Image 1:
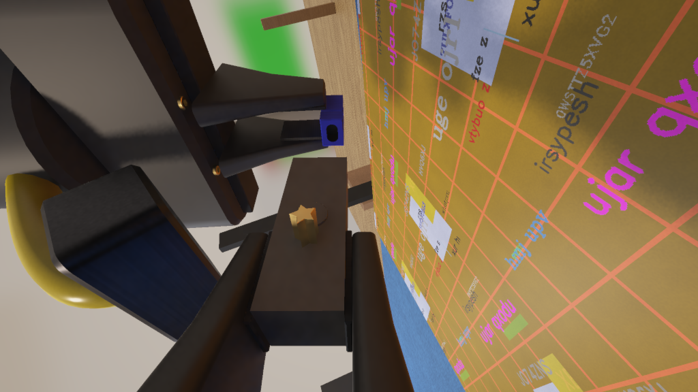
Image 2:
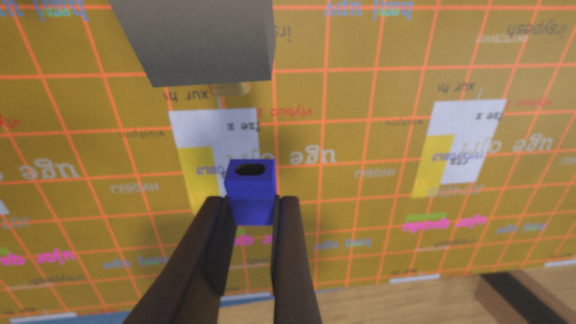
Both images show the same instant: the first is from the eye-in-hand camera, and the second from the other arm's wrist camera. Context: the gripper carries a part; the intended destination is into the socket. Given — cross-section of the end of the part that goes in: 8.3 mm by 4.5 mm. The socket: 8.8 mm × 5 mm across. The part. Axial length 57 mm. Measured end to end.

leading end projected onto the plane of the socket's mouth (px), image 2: (246, 175)
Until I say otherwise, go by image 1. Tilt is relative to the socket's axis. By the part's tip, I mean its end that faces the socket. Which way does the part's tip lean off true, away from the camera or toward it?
Away
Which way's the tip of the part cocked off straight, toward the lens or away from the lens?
Away
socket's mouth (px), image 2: (250, 169)
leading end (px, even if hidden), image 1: (323, 169)
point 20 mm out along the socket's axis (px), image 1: (330, 162)
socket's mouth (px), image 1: (332, 133)
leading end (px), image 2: (231, 91)
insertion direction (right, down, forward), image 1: [-0.01, -0.72, 0.69]
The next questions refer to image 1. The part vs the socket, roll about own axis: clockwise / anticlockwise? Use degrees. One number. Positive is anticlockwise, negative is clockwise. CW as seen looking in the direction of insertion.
0
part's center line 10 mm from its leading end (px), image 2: (216, 36)
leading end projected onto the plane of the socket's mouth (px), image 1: (326, 132)
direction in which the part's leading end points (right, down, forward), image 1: [0.01, -0.67, 0.74]
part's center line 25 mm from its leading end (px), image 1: (317, 219)
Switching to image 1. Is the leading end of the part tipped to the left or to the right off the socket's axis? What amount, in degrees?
2 deg right
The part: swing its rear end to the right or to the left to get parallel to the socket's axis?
right
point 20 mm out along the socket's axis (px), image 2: (239, 107)
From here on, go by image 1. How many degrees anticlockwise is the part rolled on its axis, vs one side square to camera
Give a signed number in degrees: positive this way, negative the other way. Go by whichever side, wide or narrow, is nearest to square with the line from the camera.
+10
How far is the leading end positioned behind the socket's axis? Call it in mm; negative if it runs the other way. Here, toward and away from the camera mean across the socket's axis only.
0
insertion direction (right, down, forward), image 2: [0.00, 0.73, 0.69]
